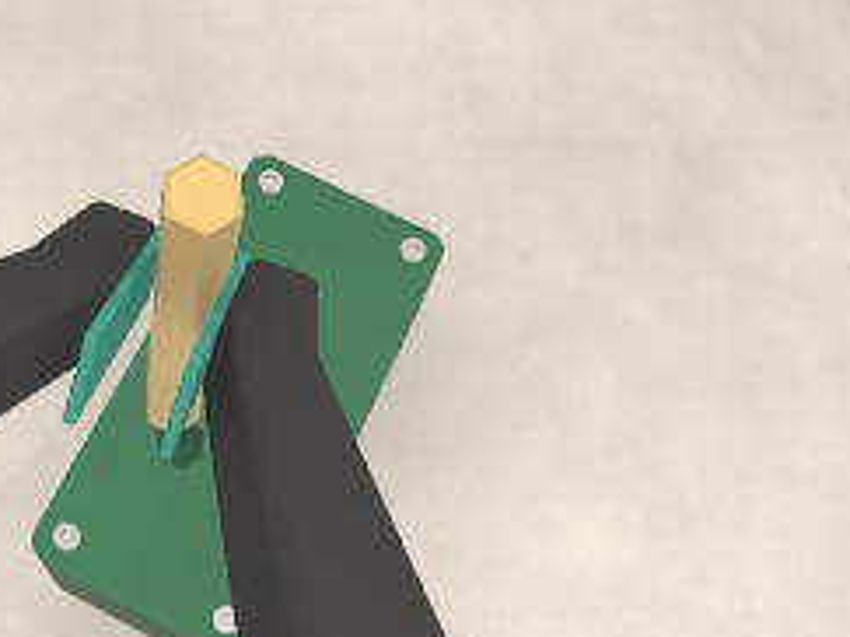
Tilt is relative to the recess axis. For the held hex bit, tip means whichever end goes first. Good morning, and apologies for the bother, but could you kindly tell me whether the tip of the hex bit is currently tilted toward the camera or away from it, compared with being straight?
Away
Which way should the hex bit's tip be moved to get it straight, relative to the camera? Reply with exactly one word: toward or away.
toward
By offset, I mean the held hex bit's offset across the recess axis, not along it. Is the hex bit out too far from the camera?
No
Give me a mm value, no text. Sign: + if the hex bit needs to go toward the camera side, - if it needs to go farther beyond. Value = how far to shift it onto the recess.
-1.4
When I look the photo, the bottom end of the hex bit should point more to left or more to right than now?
right
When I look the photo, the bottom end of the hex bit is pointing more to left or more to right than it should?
left
